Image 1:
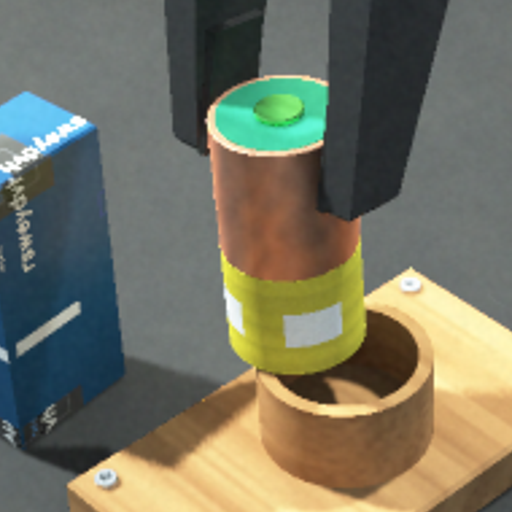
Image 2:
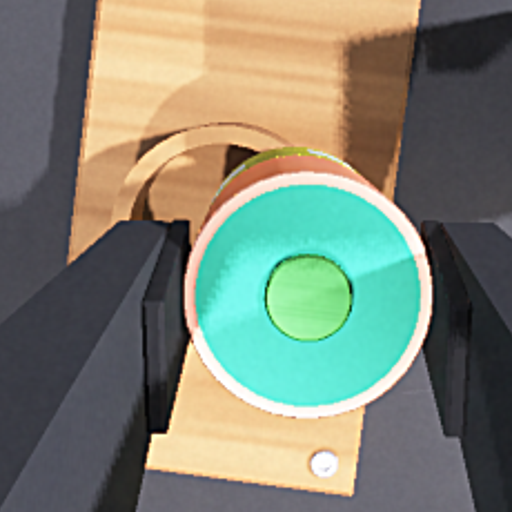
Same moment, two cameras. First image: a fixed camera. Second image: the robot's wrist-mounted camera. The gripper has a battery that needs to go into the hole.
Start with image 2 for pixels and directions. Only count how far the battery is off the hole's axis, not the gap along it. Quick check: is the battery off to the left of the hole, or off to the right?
It's off to the right.
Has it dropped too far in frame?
No
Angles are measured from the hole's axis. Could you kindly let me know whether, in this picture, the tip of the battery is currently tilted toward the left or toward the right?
The tip is tilted toward the left.
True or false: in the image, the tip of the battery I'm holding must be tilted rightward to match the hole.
True
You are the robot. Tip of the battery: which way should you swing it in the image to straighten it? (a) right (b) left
a
